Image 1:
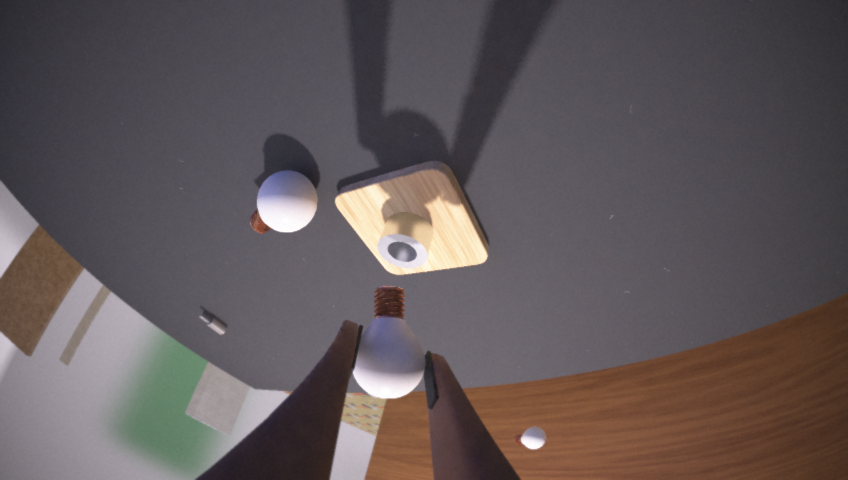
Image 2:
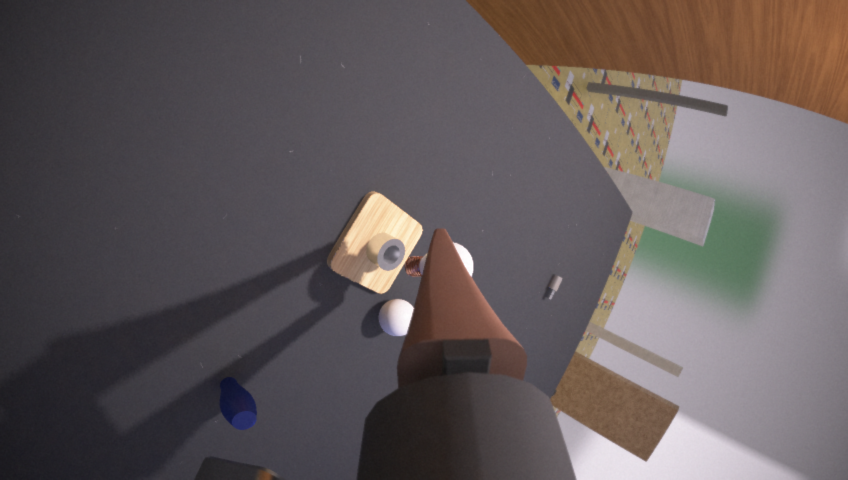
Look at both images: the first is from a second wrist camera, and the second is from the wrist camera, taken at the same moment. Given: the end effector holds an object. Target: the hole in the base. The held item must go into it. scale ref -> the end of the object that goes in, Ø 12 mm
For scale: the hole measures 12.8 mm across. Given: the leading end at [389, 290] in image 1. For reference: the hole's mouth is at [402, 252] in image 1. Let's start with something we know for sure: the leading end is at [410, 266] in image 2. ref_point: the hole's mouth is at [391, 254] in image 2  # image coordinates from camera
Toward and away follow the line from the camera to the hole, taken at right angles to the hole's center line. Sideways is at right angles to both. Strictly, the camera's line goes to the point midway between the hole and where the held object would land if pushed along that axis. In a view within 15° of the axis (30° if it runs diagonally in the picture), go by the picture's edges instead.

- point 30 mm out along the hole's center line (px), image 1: [382, 312]
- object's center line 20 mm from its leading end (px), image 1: [388, 341]
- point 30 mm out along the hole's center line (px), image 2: [422, 272]
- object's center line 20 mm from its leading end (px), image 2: [437, 266]
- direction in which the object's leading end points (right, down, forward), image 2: [-0.76, 0.04, 0.65]
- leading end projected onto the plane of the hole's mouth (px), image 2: [391, 254]
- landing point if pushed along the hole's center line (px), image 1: [402, 252]

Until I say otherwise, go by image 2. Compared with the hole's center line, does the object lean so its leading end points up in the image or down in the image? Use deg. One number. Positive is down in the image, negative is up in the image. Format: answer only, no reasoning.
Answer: +21.2

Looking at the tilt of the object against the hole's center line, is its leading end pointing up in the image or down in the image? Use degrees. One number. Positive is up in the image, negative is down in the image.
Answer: -21.2
